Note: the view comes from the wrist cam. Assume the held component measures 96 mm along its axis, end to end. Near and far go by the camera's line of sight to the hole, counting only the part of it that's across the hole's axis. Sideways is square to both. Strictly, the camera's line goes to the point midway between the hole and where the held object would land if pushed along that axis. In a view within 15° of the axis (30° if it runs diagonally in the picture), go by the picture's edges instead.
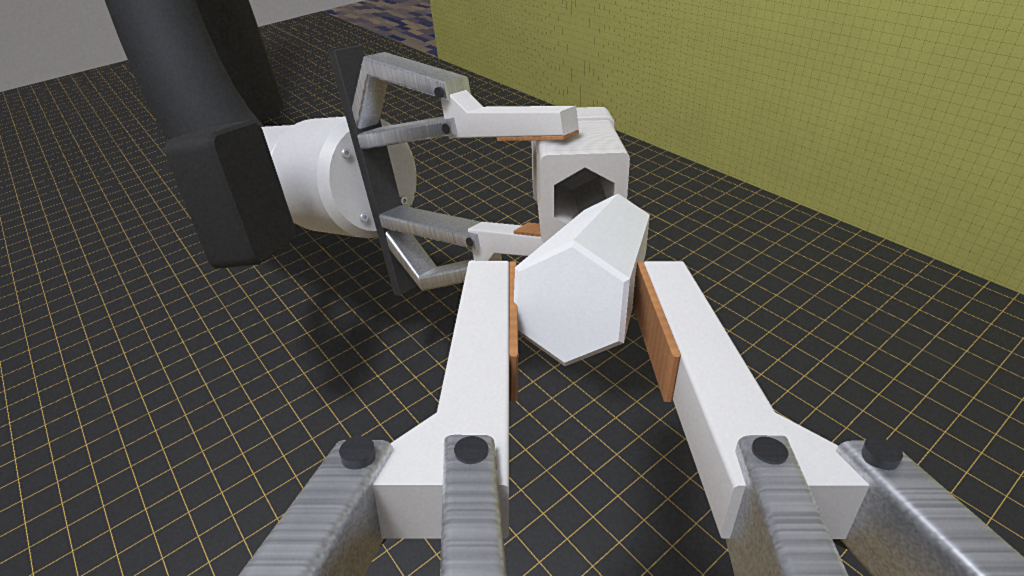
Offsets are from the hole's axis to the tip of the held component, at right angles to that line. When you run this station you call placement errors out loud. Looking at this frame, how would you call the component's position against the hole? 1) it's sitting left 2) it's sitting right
2
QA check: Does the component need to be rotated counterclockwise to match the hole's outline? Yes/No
Yes
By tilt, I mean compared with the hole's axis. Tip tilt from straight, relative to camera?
20° away from the camera.
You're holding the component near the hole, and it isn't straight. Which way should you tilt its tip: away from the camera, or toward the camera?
toward
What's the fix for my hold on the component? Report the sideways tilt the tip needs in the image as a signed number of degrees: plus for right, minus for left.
-9°
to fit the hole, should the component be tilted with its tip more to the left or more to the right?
left
